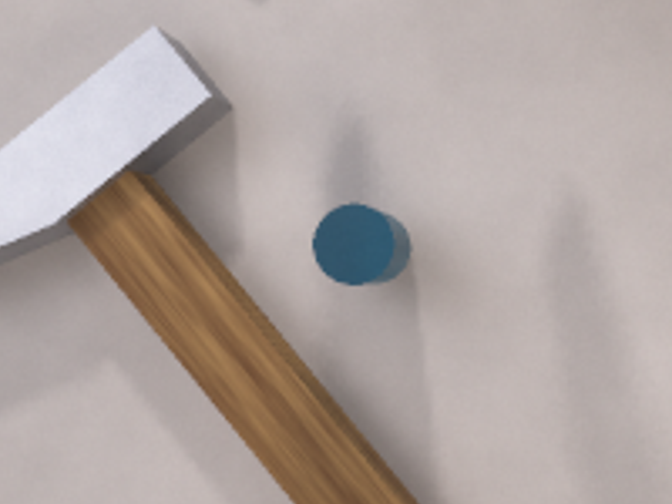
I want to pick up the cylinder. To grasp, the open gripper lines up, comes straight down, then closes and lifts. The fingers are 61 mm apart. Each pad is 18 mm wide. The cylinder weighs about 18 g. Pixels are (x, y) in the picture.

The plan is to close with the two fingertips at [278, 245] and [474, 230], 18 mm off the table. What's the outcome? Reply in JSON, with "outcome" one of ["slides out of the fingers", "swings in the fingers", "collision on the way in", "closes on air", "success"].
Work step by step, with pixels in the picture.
Way in: clear.
The fingers overlap it by 27 mm from their tips.
Width at the pads: 23 mm
Once gripped, the pads press on it head-on.
Weight: about 18 g
Center of mass: [365, 246], 3 mm horizontally from the middle of where it's gripped
The pads can hold that.
Answer: {"outcome": "success"}
